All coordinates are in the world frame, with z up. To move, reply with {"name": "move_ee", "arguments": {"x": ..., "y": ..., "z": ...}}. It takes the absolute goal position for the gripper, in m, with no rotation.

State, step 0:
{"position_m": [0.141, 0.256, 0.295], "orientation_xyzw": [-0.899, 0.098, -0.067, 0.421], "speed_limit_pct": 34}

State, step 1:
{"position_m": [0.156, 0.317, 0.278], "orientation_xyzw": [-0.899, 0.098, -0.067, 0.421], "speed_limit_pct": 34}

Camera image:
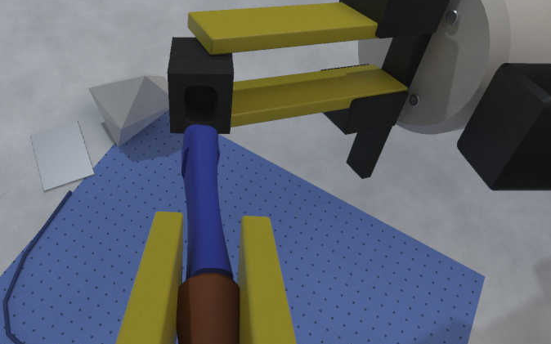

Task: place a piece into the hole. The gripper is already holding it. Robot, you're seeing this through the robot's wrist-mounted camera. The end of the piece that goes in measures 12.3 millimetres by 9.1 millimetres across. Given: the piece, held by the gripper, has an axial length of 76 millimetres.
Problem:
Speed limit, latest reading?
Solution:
34%
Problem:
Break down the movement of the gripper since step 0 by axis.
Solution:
[0.015, 0.061, -0.017]
